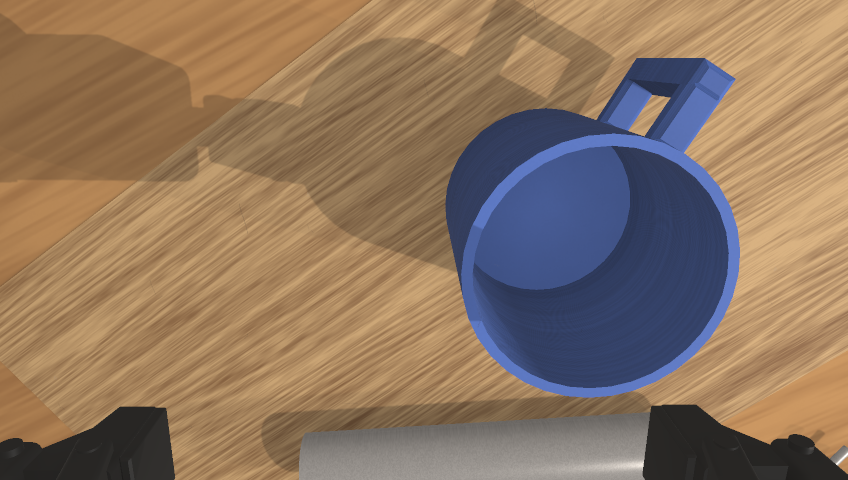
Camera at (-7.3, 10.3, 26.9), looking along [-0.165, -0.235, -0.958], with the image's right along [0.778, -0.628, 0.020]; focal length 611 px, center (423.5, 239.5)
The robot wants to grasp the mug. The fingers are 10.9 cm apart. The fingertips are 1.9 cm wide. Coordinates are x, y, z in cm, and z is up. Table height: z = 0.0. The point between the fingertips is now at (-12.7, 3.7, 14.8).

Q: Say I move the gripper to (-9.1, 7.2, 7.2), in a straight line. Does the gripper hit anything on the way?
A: Yes

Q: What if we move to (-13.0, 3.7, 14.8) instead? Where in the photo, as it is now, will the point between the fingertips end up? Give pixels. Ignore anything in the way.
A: (400, 448)

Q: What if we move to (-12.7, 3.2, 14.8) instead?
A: (426, 458)
